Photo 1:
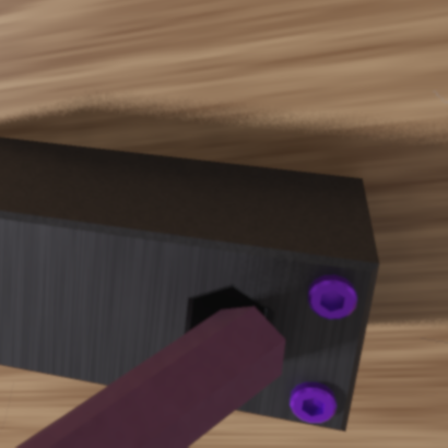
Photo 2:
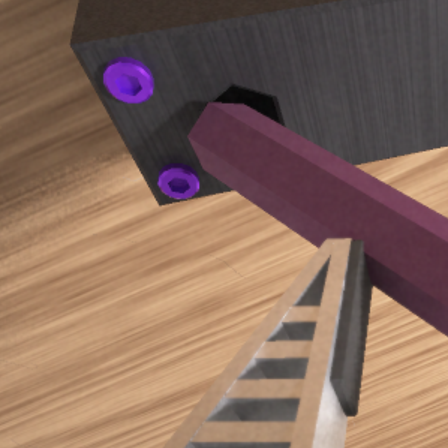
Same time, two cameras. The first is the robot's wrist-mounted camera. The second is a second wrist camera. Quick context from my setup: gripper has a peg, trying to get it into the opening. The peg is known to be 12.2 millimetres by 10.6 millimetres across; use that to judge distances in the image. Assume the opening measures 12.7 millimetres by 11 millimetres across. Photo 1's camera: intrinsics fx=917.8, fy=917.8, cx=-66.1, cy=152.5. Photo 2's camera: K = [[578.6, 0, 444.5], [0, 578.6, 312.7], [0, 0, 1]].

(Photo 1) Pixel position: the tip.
(252, 340)
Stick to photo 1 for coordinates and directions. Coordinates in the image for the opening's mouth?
(228, 324)
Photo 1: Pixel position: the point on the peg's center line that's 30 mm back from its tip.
(118, 436)
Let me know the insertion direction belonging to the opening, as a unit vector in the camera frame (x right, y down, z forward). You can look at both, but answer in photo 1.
[0.33, -0.37, 0.87]
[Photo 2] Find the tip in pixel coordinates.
(222, 136)
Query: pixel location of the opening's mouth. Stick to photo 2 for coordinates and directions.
(244, 123)
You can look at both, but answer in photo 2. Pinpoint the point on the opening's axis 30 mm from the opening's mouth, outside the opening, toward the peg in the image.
(262, 250)
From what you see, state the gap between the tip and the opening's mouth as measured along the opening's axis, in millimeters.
2.8 mm
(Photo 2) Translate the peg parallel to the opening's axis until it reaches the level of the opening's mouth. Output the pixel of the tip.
(221, 126)
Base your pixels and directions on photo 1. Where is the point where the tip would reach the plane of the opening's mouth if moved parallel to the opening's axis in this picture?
(252, 330)
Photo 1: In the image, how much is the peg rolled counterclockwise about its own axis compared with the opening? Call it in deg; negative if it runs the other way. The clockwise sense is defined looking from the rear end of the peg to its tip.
1.8
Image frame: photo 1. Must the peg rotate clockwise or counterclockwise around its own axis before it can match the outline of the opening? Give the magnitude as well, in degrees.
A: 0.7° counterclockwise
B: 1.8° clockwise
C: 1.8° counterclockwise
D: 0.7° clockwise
B
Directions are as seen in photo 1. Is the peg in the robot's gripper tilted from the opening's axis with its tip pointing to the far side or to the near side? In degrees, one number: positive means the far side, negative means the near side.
-1.2
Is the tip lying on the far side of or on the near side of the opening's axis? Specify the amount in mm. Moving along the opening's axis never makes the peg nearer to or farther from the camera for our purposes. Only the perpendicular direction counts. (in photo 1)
Far side, 0.5 mm
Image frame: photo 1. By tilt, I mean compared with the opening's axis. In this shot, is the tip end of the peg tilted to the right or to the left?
It's tilted to the right.
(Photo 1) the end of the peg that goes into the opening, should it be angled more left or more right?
left
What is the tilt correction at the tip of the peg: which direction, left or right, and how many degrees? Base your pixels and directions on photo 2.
Right, 30.0°
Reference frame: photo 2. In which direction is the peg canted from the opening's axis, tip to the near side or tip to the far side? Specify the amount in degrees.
Far side, 10.1°
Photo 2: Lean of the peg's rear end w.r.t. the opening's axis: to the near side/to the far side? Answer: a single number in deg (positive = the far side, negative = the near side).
-10.1
